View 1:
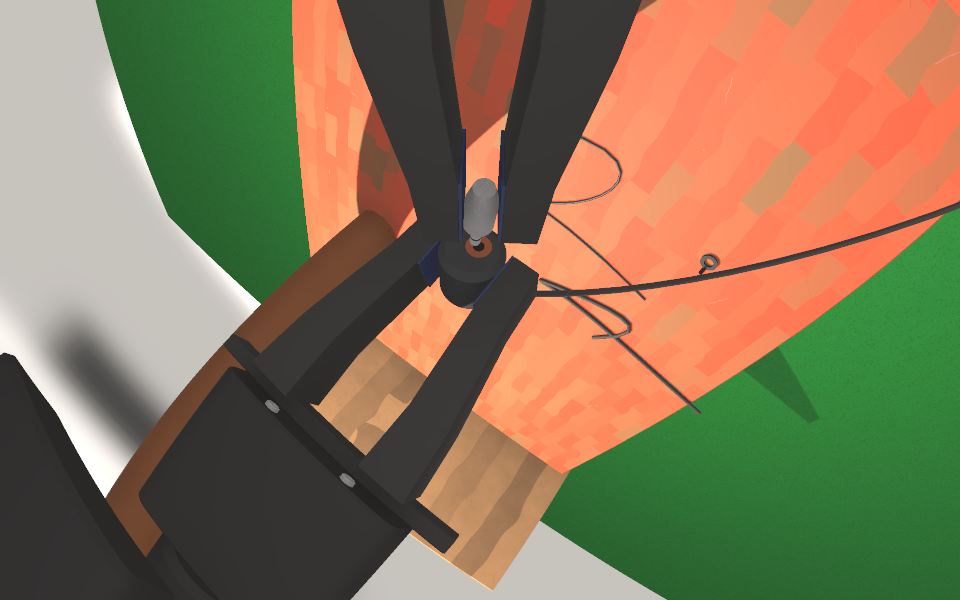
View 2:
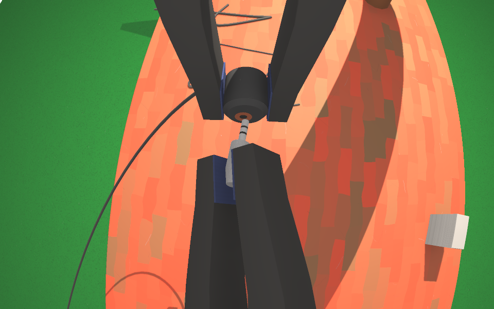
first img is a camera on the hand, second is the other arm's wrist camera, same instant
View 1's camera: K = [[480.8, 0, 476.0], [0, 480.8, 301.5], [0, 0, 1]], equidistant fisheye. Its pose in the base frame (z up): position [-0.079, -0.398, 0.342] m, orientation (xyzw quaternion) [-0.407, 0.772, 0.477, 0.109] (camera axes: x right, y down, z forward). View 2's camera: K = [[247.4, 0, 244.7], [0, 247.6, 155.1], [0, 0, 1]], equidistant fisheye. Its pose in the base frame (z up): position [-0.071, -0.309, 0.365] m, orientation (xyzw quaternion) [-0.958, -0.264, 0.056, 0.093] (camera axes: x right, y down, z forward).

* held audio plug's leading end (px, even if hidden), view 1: (474, 241)
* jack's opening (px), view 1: (478, 246)
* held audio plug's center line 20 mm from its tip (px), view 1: (480, 213)
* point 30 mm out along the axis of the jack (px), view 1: (483, 186)
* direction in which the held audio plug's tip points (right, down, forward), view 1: [-0.08, 0.28, 0.96]
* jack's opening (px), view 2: (243, 116)
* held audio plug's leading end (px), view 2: (245, 120)
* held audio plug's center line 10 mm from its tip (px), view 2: (242, 137)
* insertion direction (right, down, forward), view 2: [0.03, -0.93, 0.36]
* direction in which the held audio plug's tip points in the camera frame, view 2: [0.16, -0.87, 0.46]
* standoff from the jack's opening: 2.4 mm
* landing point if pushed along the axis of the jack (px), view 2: (245, 116)
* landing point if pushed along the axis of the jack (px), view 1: (474, 245)

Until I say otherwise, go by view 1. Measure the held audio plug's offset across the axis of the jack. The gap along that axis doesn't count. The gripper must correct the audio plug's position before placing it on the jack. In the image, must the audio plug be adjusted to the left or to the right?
To the right

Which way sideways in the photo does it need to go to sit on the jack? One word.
right

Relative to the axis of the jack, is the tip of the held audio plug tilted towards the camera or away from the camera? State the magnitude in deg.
10° away

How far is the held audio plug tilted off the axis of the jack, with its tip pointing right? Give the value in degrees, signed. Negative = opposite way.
-3

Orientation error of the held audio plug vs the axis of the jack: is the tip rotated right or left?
left
